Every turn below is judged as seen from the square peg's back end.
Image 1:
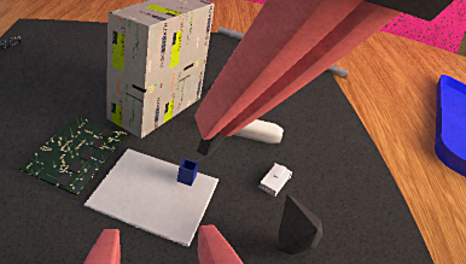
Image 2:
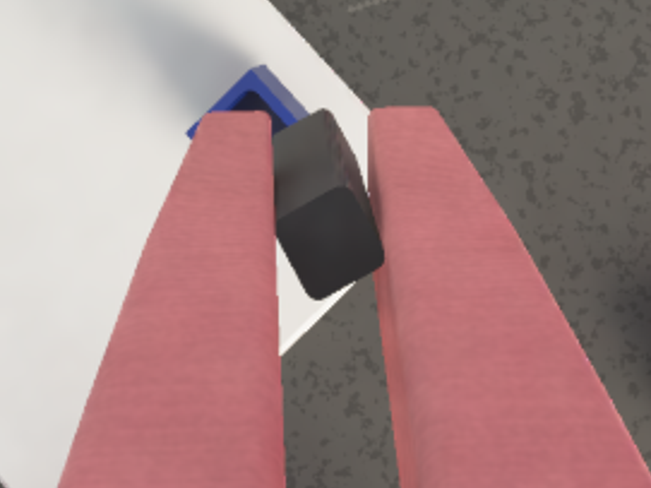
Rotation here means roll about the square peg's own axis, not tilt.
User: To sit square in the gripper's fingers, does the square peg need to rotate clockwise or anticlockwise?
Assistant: clockwise

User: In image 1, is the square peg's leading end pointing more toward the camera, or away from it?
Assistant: away
